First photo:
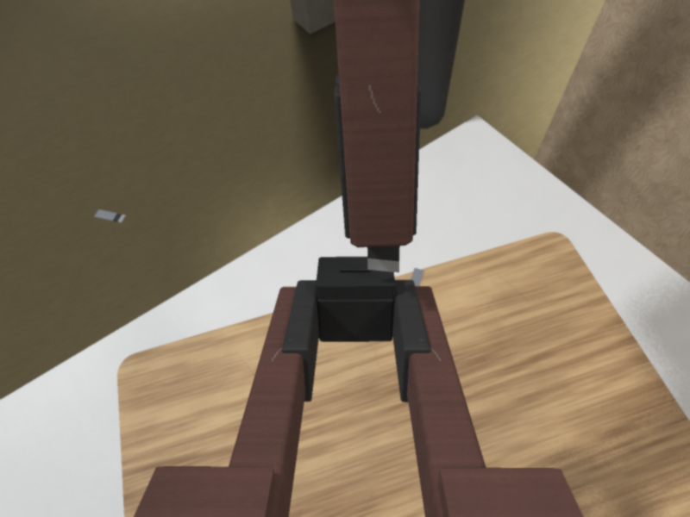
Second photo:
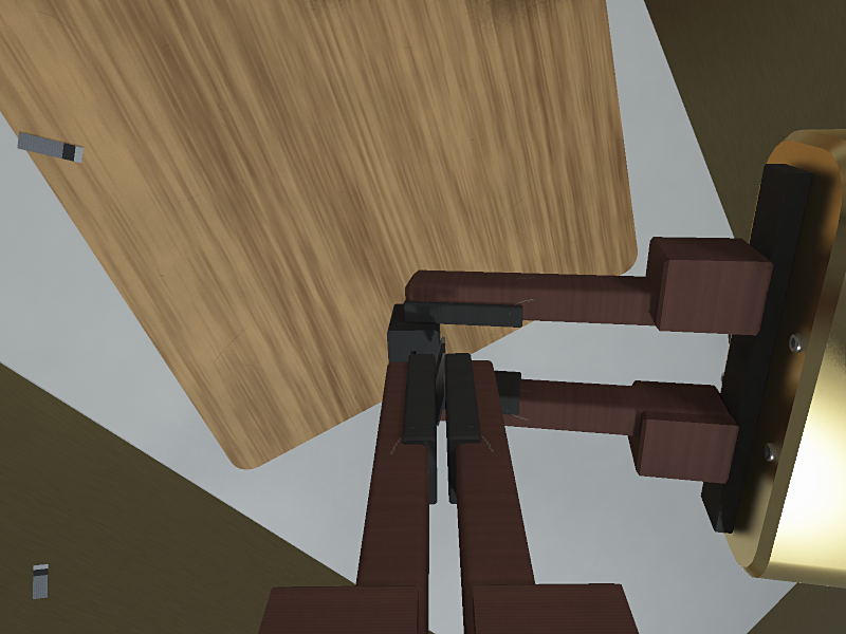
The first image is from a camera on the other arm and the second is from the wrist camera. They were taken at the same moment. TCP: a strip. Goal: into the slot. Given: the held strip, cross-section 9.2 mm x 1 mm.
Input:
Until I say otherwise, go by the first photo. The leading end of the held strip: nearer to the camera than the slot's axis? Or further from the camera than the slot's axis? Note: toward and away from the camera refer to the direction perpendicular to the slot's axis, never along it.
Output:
Nearer

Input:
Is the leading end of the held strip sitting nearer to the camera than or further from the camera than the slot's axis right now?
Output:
Nearer

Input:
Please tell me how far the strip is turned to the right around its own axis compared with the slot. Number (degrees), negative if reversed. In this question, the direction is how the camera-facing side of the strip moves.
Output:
-14

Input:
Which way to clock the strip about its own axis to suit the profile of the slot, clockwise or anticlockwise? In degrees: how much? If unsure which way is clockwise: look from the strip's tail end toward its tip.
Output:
Anticlockwise, 14°

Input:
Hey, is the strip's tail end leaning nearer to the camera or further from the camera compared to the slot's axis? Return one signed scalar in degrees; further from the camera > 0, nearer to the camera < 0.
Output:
-2

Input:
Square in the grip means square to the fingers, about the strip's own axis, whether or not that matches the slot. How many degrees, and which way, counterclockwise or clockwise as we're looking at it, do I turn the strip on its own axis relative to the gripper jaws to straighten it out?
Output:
14 degrees counterclockwise

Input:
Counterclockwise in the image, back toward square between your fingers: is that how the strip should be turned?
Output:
Yes

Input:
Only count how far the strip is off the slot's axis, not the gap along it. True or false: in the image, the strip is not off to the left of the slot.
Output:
True

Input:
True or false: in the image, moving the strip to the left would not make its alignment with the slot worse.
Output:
True

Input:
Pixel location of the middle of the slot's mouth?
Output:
[355, 270]

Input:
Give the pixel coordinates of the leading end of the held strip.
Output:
[383, 270]

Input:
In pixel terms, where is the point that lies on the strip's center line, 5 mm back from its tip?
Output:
[383, 256]

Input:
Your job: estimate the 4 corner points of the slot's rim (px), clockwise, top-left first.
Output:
[340, 269], [370, 269], [370, 271], [340, 272]

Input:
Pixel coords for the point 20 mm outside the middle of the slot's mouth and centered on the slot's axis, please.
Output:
[355, 215]

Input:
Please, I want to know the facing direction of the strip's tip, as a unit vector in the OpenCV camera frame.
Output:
[0.06, 0.81, 0.59]

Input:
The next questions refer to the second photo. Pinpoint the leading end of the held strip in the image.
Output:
[439, 350]

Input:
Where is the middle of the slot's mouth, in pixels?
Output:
[413, 365]

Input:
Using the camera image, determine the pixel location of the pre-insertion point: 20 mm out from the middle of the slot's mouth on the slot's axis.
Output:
[409, 397]

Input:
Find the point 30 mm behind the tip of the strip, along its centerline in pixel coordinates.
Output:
[441, 406]

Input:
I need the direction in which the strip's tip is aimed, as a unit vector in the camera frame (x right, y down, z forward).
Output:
[0.02, -0.42, 0.91]

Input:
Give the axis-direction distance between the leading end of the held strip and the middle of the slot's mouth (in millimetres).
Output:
6.3 mm

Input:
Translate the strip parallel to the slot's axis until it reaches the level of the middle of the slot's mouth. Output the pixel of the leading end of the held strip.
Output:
[440, 341]

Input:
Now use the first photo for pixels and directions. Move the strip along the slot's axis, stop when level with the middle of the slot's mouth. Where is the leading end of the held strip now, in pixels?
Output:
[383, 287]
